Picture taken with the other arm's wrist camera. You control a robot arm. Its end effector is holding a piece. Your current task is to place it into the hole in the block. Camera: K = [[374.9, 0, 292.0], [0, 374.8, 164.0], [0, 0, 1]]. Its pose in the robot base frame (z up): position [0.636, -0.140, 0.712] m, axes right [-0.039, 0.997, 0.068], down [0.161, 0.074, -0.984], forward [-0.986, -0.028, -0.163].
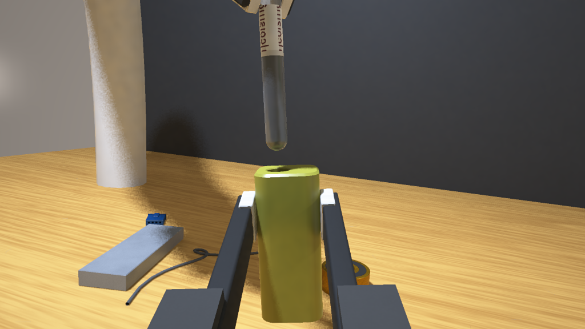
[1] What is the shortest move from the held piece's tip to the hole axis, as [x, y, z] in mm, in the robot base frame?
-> [-0.2, 0.2, 0.0]
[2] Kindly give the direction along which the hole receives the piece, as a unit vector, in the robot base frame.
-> [0.00, 0.10, -0.99]
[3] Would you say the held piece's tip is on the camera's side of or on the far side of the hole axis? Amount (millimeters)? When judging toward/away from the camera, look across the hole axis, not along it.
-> Can't tell exactly from this view: somewhere between 4.0 mm to the camera's side and 10.0 mm to the far side. I'd look again from closer, or from another side.
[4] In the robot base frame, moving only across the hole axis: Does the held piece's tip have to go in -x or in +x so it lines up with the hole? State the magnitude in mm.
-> Unclear from this view: probably between 6.0 mm -x and 6.0 mm +x. A closer look or another angle would help.
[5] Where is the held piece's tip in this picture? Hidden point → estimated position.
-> [277, 150]
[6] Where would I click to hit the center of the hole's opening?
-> [278, 169]
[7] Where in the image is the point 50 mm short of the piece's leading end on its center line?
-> [272, 52]
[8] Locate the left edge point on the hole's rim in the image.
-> [266, 170]
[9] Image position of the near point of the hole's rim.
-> [278, 171]
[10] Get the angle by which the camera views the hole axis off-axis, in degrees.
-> 80 degrees
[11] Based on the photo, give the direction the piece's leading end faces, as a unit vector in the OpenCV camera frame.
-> [0.04, 0.99, 0.15]
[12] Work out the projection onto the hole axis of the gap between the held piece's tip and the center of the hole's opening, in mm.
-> 10.3 mm
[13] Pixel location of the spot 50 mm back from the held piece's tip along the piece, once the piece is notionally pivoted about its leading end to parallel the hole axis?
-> [272, 52]
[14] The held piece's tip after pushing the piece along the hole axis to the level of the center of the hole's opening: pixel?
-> [277, 169]
